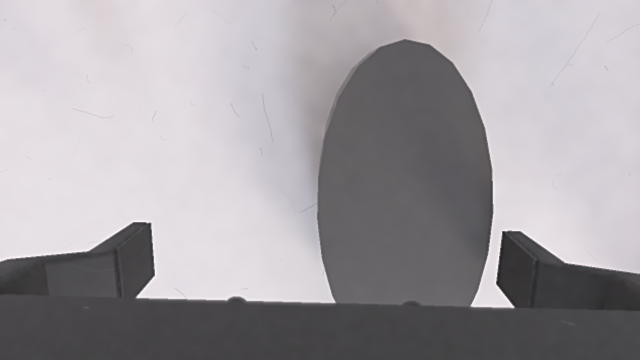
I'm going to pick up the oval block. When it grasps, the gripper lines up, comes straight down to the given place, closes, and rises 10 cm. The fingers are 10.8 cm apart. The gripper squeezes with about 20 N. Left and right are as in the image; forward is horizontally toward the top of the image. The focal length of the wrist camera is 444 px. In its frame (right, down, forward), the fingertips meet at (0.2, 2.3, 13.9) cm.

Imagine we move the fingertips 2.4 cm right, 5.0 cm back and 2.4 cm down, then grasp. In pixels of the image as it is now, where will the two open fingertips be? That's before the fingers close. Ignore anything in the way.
(249, 345) and (526, 353)

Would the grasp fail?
Yes
